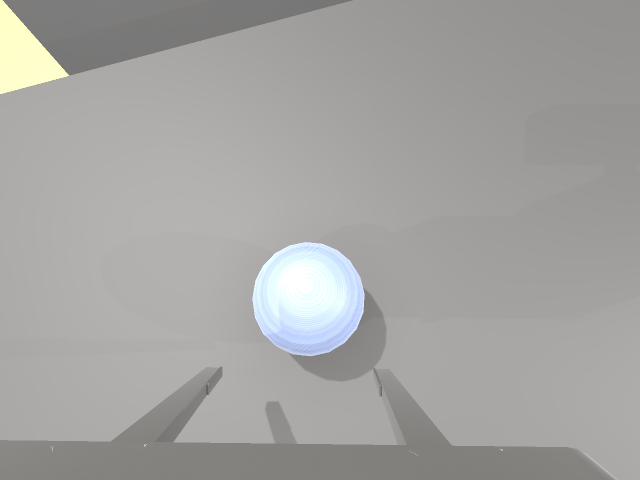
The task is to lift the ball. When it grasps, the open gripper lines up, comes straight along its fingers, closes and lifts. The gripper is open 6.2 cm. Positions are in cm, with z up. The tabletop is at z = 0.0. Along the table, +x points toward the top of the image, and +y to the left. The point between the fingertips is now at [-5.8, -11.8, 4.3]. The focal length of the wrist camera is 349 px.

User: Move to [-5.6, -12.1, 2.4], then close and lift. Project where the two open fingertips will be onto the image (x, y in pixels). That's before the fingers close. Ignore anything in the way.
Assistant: [241, 365] and [374, 367]

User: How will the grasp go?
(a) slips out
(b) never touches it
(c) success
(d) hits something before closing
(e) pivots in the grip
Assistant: b

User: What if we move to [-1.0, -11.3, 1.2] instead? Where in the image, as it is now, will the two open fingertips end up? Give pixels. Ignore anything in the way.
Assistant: [238, 276] and [353, 277]

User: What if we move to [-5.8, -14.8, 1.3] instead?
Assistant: [301, 370] and [427, 371]
